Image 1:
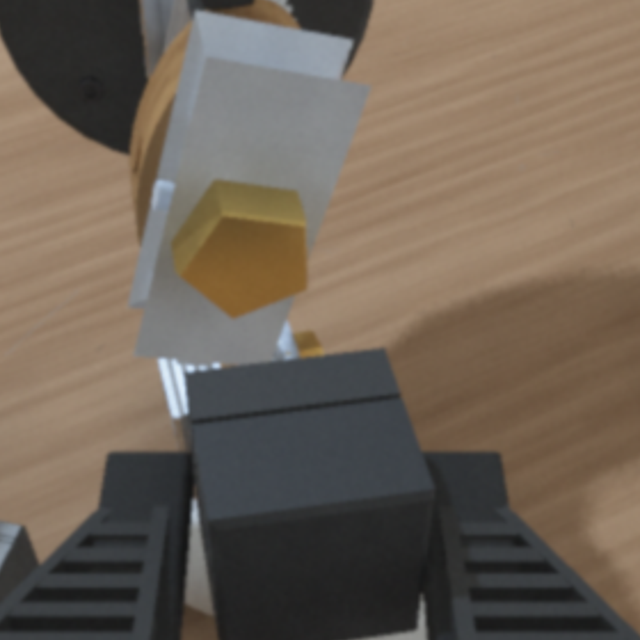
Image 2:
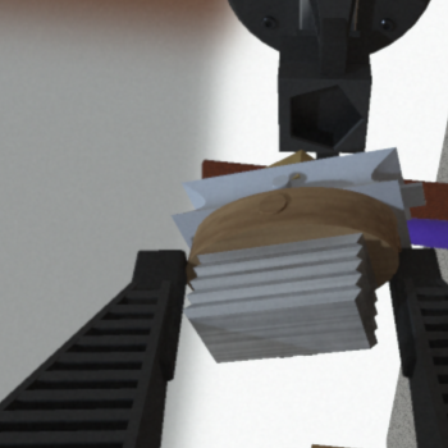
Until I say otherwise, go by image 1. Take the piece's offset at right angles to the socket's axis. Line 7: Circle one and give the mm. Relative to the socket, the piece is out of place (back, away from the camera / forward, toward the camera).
Forward, toward the camera, 5.7 mm
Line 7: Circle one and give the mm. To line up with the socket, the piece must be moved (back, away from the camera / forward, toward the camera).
Back, away from the camera, 5.7 mm
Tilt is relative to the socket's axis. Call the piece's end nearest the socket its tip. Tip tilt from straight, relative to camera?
4° away from the camera.
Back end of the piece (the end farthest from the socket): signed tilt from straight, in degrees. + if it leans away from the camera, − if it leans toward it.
-4°
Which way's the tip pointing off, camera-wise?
Away from the camera.
